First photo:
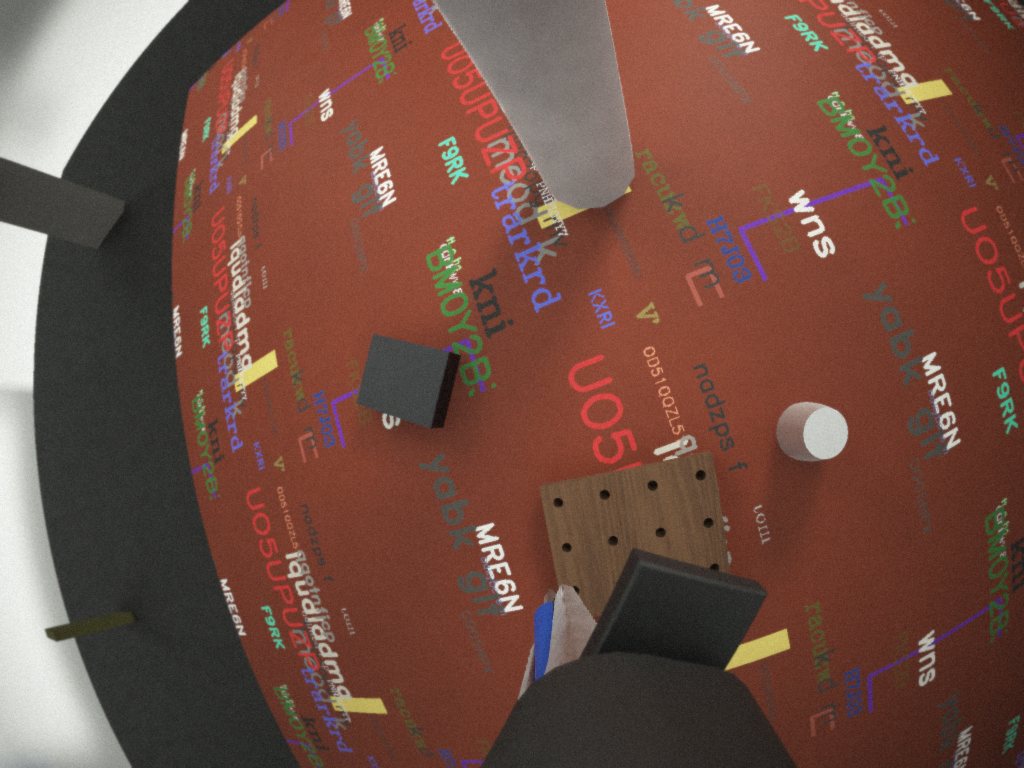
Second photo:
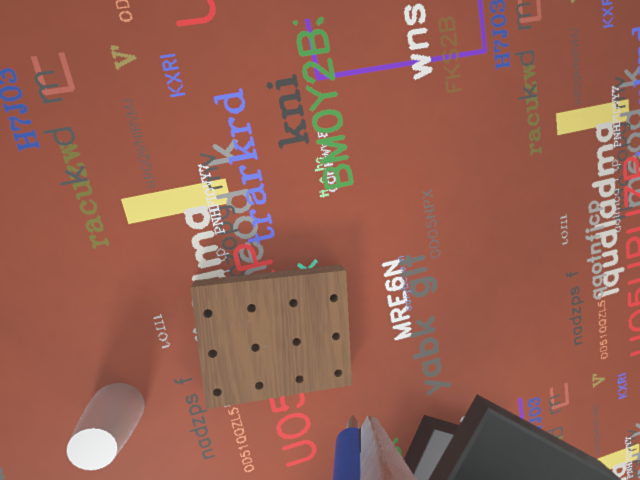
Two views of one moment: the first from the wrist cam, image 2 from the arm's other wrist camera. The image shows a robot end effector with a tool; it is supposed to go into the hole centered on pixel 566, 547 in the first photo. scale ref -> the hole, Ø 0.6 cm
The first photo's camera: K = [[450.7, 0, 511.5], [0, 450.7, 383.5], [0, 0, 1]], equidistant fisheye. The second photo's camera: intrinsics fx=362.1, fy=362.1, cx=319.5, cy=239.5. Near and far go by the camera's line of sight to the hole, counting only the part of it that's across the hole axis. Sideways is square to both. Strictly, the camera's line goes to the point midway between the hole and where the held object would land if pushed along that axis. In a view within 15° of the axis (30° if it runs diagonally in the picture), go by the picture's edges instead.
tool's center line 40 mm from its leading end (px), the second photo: (353, 470)
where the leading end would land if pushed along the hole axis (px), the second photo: (321, 343)
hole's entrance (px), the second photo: (336, 336)
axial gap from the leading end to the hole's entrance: 81 mm
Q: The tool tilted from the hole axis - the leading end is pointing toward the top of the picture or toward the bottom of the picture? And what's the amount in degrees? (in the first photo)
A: up, 6 deg
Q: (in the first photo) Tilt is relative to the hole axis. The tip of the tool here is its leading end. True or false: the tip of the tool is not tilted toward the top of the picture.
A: False
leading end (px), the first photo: (550, 589)
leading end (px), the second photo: (353, 415)
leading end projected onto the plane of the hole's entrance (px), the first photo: (583, 539)
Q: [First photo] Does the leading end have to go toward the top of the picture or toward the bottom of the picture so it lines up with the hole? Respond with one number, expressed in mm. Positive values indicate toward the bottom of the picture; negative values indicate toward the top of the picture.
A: 5
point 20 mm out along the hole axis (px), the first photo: (559, 557)
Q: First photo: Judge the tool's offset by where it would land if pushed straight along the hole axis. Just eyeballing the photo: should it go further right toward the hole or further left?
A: It should go further left.
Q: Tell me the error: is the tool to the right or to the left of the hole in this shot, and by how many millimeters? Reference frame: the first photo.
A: To the right, 10 millimeters
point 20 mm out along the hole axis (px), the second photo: (343, 349)
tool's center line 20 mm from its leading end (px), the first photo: (552, 612)
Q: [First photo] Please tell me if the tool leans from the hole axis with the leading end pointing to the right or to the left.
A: left
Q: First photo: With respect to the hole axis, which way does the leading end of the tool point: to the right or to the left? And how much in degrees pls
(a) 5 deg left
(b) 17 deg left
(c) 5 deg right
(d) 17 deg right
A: b
